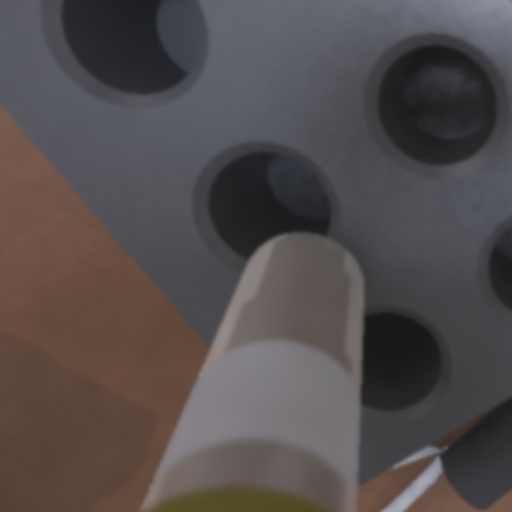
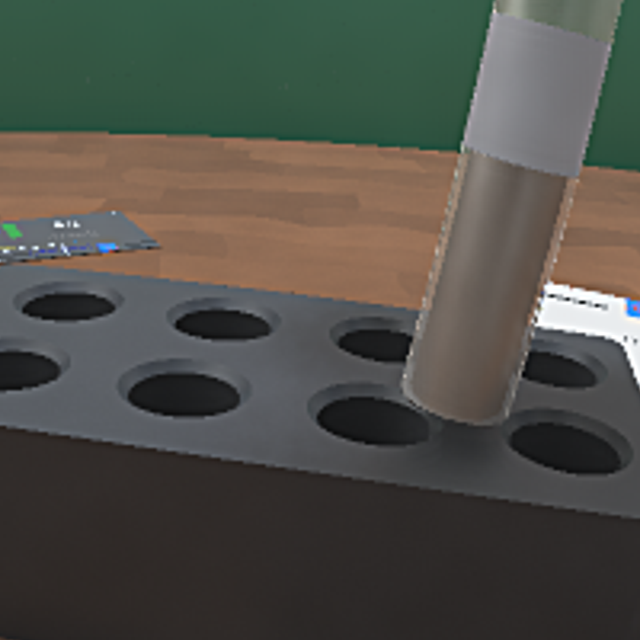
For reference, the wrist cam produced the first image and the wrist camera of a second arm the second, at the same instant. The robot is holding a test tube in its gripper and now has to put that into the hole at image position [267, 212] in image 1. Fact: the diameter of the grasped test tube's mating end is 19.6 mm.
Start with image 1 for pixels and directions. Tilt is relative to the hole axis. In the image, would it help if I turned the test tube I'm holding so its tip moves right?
Yes

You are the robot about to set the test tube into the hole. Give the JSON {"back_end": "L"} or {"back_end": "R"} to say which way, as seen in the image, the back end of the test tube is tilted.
{"back_end": "R"}

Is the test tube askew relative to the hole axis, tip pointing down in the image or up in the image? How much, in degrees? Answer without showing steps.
3.9° up

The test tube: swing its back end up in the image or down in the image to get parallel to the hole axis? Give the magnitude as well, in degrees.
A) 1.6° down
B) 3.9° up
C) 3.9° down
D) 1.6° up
B

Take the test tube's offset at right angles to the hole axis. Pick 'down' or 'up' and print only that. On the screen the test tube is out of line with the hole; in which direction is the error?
down

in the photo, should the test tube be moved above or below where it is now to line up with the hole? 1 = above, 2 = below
1
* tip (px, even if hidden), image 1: [305, 284]
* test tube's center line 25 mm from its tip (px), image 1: [291, 345]
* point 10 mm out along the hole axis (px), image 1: [250, 226]
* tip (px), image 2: [453, 404]
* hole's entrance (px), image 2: [375, 412]
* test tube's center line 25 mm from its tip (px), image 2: [491, 269]
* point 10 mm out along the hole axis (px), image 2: [382, 361]
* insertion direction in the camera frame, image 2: [-0.03, 0.88, 0.47]
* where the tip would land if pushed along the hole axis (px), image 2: [449, 425]
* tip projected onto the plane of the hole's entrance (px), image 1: [310, 277]

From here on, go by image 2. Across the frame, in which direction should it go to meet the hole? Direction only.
left

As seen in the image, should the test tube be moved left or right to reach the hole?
Left
